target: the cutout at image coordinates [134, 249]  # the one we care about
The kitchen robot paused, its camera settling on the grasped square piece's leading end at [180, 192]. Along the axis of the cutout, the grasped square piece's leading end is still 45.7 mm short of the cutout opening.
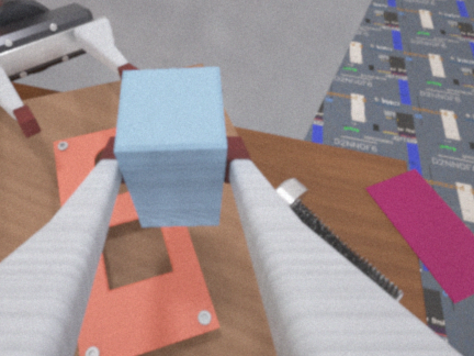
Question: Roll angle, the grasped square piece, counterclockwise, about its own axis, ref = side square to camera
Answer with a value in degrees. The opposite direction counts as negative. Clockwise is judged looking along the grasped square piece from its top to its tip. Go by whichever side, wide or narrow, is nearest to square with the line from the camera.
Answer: -5.3
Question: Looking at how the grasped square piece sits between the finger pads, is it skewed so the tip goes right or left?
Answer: Right
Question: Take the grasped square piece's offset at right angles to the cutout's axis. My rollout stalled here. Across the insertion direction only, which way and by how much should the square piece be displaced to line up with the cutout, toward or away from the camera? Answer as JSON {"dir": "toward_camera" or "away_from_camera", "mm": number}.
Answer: {"dir": "toward_camera", "mm": 4}
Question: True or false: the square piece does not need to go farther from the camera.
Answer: True
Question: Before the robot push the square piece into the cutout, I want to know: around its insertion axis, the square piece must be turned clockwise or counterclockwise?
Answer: Counterclockwise
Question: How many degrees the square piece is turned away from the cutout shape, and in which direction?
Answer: 16.5° clockwise
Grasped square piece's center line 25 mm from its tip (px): [176, 161]
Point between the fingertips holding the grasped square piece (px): [175, 147]
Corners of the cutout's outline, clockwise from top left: [97, 228], [156, 212], [173, 270], [108, 290]
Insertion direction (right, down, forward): [0.00, 0.58, 0.81]
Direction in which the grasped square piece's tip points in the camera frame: [0.06, 0.56, 0.83]
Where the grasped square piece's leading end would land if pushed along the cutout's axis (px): [179, 234]
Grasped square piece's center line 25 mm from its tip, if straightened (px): [180, 160]
